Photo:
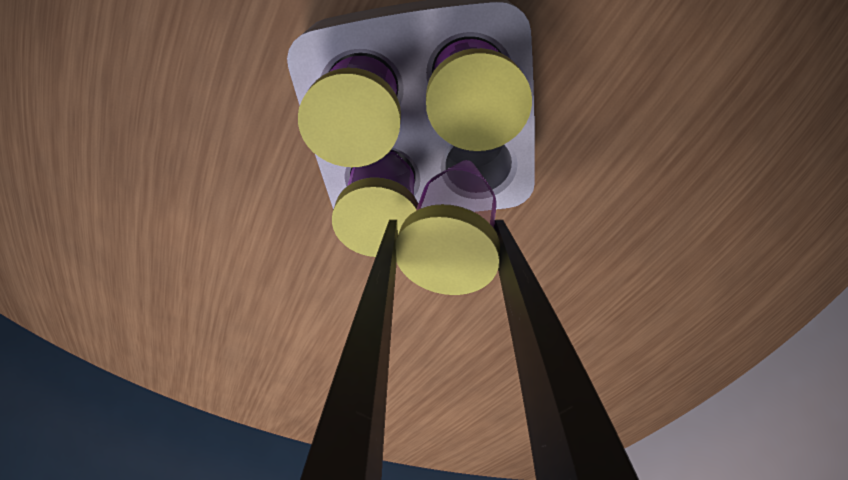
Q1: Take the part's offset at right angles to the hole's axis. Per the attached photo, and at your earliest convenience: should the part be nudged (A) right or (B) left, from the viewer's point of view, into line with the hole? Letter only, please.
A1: A

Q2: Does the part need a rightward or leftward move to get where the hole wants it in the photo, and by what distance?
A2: Rightward, 5 mm

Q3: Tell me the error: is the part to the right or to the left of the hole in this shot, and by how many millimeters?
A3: To the left, 5 millimeters

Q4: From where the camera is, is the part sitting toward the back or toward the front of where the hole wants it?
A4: front

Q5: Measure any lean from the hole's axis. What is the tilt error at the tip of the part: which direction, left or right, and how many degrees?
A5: Right, 11°

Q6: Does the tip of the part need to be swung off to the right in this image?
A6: No.

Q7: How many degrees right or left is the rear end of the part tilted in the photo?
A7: 11° left.
